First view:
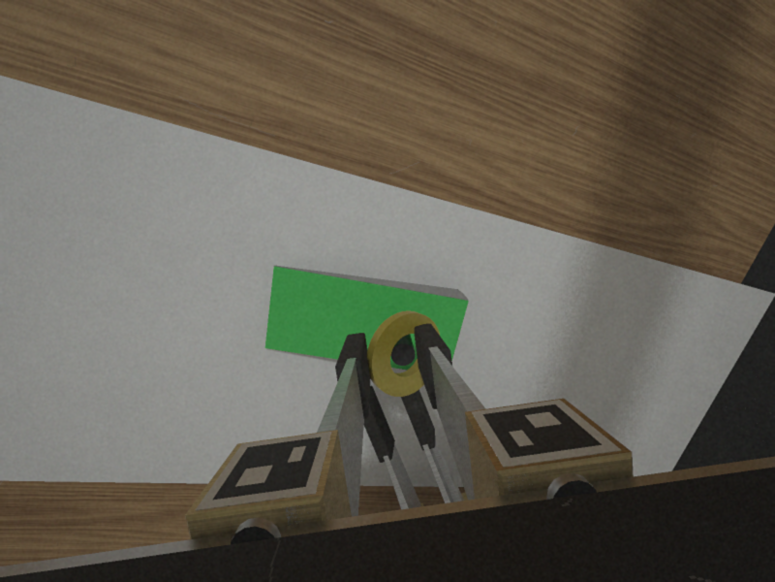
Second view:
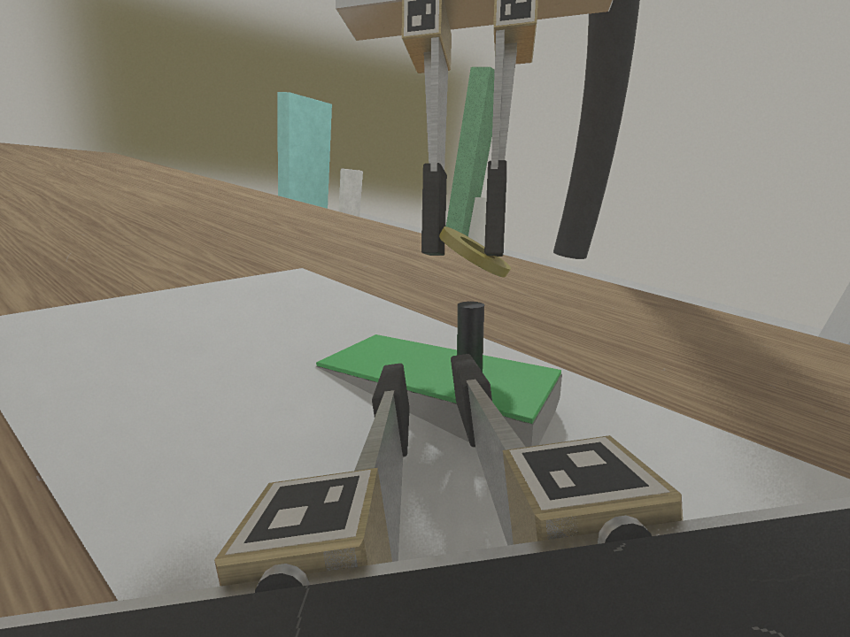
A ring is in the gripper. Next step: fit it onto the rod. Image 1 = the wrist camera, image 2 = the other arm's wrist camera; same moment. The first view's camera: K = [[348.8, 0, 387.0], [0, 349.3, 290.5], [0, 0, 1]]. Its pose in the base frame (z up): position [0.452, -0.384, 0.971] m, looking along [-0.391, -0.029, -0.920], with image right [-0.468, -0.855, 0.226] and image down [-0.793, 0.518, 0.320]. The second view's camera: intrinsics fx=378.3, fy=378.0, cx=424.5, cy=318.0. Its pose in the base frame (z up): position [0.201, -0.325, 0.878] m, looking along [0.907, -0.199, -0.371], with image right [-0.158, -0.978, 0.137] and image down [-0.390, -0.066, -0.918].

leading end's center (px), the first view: [402, 352]
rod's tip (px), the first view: [403, 354]
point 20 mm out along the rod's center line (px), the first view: [407, 376]
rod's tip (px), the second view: [470, 304]
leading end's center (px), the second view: [472, 255]
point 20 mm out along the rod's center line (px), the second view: [471, 260]
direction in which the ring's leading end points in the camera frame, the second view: [-0.50, 0.80, 0.34]
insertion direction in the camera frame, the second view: [0.02, 0.96, 0.29]
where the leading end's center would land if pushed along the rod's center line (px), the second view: [471, 298]
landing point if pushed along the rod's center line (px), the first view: [398, 332]
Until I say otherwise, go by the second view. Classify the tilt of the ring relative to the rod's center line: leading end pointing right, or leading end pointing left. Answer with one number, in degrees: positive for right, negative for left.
-31
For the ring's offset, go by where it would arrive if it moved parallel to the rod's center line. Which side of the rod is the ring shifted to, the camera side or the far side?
The far side, 12.2 mm.
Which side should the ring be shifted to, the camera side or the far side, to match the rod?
The camera side, 12.2 mm.
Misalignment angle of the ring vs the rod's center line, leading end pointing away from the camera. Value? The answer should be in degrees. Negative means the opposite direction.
2
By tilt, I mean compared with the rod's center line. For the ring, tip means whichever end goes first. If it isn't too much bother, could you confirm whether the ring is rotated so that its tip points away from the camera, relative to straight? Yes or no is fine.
Yes
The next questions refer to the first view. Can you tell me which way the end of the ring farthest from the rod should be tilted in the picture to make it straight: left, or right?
Left
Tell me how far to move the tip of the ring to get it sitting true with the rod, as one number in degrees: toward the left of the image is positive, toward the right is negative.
-31°
